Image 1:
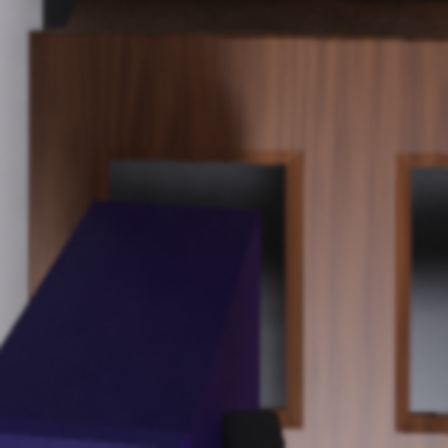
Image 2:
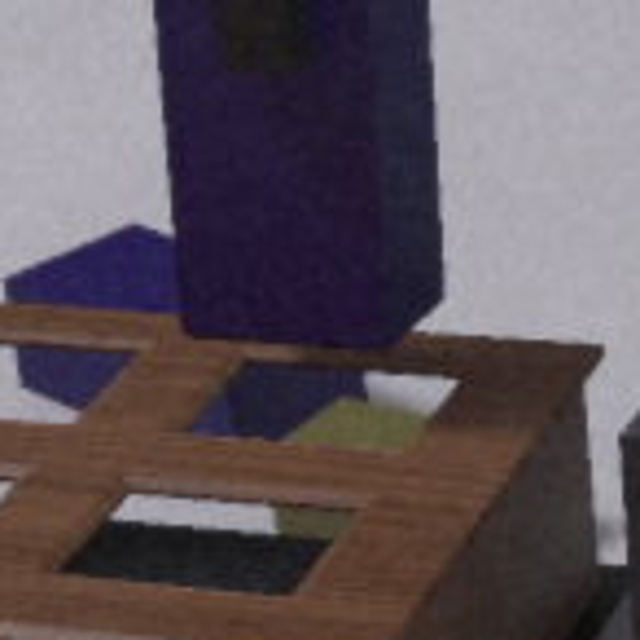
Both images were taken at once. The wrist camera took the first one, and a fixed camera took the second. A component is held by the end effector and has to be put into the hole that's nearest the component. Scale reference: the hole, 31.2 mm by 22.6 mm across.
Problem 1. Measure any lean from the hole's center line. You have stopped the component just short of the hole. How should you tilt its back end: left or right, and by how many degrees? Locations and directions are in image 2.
Left, 3°
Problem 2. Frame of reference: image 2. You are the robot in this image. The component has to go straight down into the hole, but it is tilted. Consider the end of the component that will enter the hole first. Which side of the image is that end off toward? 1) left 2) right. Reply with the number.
1
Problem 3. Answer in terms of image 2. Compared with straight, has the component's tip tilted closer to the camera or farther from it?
Closer to the camera.
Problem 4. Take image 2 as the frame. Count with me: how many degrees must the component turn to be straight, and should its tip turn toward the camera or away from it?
6 degrees, away from the camera.
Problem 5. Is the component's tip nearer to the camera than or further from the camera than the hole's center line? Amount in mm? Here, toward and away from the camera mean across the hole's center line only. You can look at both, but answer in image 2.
Further, 2 mm
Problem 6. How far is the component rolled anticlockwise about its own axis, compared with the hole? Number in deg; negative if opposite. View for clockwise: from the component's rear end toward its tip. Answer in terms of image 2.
0
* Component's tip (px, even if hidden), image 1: x=177, y=321
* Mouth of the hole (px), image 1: x=197, y=287
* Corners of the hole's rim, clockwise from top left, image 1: x=107, y=162, x=287, y=166, x=287, y=413, x=107, y=408
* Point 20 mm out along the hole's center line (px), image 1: x=193, y=352
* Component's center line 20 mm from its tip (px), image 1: x=149, y=392
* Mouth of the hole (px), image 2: x=321, y=397
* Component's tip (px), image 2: x=315, y=323
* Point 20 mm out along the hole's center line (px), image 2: x=304, y=254
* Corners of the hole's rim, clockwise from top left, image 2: x=245, y=352, x=463, y=368, x=402, y=445, x=177, y=427
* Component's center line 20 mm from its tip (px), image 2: x=304, y=171
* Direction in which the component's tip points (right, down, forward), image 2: [0.05, 0.91, 0.41]
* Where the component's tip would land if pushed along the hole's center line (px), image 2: x=323, y=389
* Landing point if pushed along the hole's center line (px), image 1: x=179, y=292
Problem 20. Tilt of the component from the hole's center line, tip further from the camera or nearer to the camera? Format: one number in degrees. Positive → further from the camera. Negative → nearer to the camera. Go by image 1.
-1
